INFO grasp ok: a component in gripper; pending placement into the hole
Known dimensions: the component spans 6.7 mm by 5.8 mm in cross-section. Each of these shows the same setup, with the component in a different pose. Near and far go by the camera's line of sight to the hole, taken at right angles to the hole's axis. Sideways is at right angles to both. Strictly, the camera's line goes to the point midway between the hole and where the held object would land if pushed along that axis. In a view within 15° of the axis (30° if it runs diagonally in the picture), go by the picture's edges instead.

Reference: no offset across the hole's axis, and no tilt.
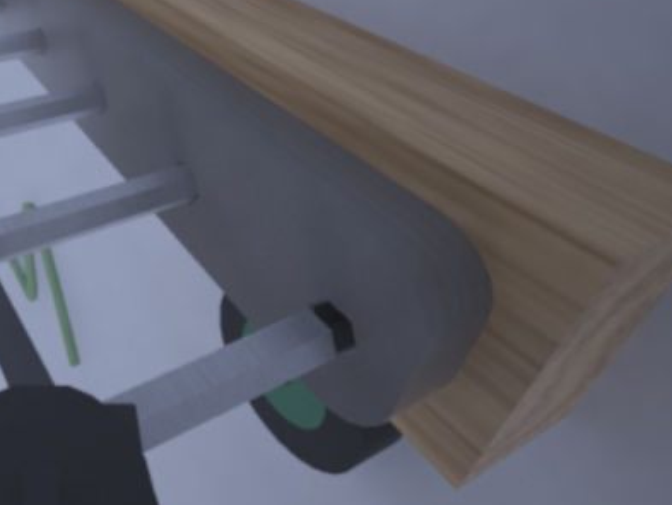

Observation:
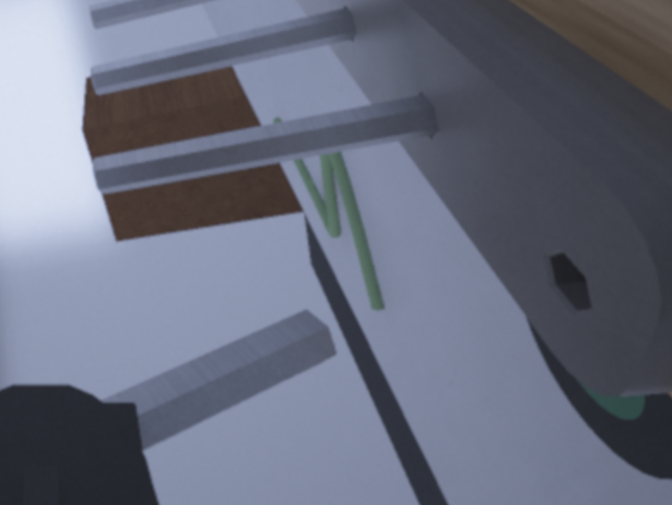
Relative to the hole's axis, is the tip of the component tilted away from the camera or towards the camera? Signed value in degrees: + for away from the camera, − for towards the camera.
30
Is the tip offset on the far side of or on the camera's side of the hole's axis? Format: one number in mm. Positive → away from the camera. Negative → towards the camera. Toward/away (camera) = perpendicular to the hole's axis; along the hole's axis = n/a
3.9
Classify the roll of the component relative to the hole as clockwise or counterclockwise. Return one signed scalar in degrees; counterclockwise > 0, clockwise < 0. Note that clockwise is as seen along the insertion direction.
10
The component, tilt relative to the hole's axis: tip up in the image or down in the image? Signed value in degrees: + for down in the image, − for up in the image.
-13
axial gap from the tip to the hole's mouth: 26.9 mm
